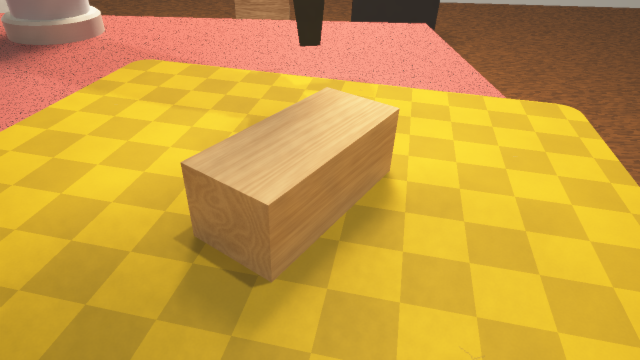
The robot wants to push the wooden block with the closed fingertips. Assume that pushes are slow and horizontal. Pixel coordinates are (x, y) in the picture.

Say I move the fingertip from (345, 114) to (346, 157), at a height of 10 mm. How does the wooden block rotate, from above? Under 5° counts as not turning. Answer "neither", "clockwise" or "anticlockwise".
clockwise
